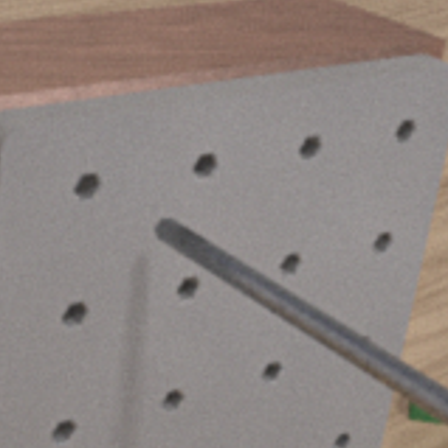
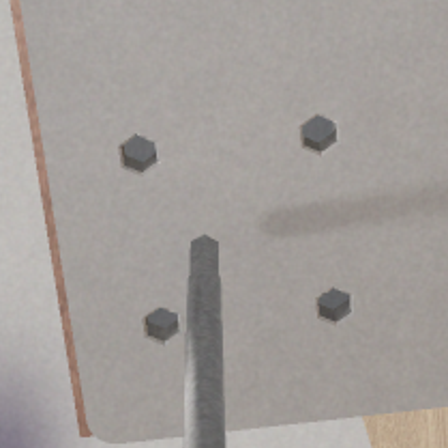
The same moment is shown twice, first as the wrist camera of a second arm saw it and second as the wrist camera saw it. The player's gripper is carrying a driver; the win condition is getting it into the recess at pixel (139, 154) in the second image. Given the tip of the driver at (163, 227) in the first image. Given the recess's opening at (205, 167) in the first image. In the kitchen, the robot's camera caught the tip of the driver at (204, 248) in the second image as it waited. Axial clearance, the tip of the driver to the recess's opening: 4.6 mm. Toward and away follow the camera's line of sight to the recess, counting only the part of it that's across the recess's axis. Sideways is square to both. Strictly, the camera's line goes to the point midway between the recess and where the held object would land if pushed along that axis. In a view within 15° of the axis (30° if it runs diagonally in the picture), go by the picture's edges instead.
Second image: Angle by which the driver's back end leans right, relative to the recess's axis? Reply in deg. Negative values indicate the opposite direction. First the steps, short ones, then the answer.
Tip at (204, 248)
30 mm back along its center line: (204, 363)
If it were straight, that would be at (208, 358)
The difference has a component of 3.7 px left
At about 10.52 px/mm, that's 3.7 / 10.52 = 0.4 mm
Its back end leans asin(0.4 / 30) = 1° that way, so its tip points right
So: -1
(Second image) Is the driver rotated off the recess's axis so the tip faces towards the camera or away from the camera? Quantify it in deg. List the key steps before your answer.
If it were straight, the driver would be seen about 20° from end-on
It's seen about 21° from end-on
Its back end leans 21 - 20 = 1° away from the camera, so its tip points towards the camera
So: 1° towards
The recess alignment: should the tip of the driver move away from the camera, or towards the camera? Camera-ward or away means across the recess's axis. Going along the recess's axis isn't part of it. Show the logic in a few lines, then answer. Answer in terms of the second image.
The second image: tip at (204, 248), recess at (139, 154)
The first image: tip at (163, 227), recess at (205, 167)
Let g be the gap along the axis, d the offset away from the second image's camera, and s the offset to the right in the second image
s ≈ 7.7 mm
In the second image it looks 9.8 mm out along the axis: 0.29 g + 0.95 d - 0.08 s = 9.8
In the first image it looks -1.0 mm out along the axis: 0.71 g - 0.65 d + 0.26 s = -1.0
Solving: g = 4.5 mm, d = 9.6 mm
So: towards
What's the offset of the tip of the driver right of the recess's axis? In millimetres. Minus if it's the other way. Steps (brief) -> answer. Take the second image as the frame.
Tip at (204, 248), recess at (139, 154)
Gap along the axis ≈ 4.6 mm
Pushed straight in, it lands at (203, 234)
Its miss has a component of 66.6 px right
Scale that way ≈ 8.63 px/mm
Offset = 66.6 / 8.63 = 7.7 mm
So: +7.7
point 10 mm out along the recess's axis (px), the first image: (248, 191)
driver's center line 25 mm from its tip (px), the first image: (274, 297)
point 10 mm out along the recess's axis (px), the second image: (136, 181)
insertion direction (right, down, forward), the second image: [-0.04, -0.34, 0.94]
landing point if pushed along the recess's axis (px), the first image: (144, 215)
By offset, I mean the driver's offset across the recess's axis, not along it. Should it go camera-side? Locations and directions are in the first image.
No.
